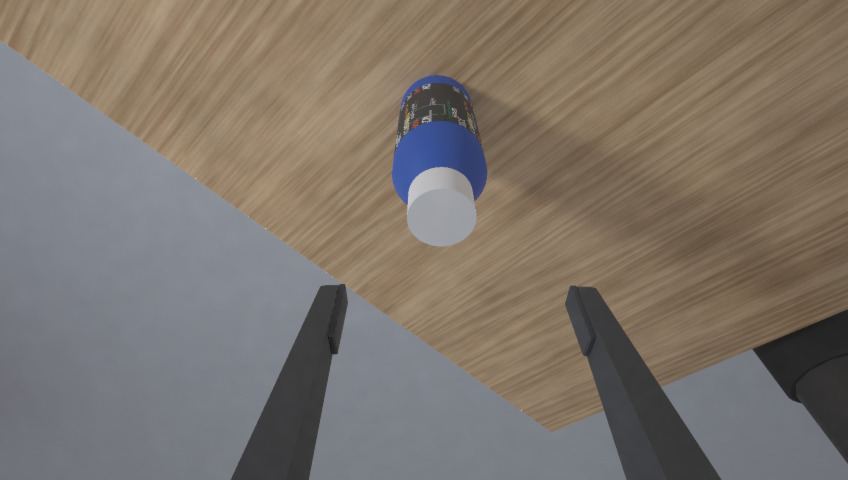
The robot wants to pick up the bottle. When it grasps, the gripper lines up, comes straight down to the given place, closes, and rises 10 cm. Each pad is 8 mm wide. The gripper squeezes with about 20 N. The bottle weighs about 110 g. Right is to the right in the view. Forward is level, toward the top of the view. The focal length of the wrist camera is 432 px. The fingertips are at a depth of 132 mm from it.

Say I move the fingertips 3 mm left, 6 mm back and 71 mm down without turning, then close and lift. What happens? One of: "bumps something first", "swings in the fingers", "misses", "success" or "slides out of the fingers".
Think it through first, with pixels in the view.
Open fingertips: [366, 189] and [517, 190]
Their height above the table: 94 mm
Way in: clear.
The fingers overlap it by 23 mm from their tips.
Width at the pads: 30 mm
Once gripped, the pads press on it about 30° from head-on.
Weight: about 110 g
Center of mass: [438, 147], 1 mm horizontally from the middle of where it's gripped
The pads can hold that.
Answer: success

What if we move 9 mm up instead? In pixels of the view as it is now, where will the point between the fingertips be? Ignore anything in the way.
[458, 316]

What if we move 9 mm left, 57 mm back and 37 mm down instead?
[427, 326]
